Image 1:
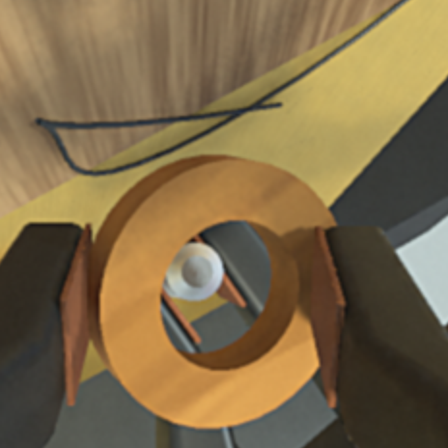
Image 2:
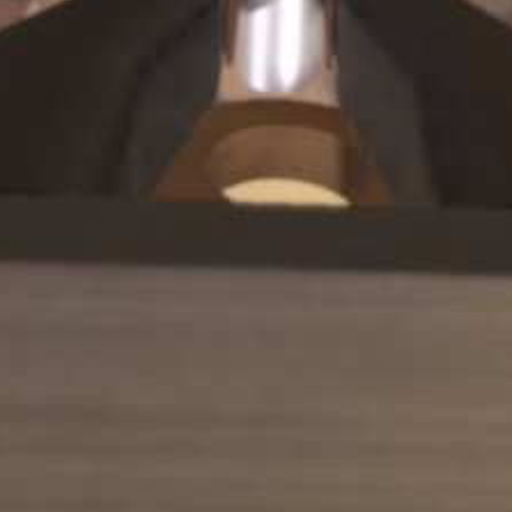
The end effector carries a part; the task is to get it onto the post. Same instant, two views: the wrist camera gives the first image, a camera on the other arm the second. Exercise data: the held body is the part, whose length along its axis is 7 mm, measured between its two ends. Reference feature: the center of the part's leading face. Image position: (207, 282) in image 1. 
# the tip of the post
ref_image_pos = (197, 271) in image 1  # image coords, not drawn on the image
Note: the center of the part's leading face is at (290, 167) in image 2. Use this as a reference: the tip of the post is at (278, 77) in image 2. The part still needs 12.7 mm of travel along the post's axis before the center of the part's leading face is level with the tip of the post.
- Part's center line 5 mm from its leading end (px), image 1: (224, 292)
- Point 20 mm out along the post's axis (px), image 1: (230, 272)
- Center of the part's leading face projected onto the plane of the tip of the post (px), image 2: (295, 80)
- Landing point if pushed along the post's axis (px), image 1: (188, 280)

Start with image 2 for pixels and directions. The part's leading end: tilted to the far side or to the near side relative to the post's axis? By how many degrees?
17.9° to the far side

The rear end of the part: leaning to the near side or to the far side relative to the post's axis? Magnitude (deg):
17.9° to the near side

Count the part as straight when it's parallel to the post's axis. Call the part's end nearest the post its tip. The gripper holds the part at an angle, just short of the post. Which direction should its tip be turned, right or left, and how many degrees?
Left, 2.8 degrees

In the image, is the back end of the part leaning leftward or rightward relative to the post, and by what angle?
Leftward, 2.8°

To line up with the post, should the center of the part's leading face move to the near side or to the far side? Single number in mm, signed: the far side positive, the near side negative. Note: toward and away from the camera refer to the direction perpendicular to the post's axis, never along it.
0

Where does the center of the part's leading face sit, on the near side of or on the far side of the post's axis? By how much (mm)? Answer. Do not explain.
0 mm

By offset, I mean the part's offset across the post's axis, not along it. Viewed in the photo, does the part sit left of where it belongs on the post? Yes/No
No

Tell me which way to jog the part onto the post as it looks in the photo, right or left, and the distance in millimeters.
Left, 2 millimeters

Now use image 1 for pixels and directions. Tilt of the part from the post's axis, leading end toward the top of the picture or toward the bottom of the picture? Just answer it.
Up

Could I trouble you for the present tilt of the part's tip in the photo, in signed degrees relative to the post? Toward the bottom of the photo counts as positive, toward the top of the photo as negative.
-12.3°
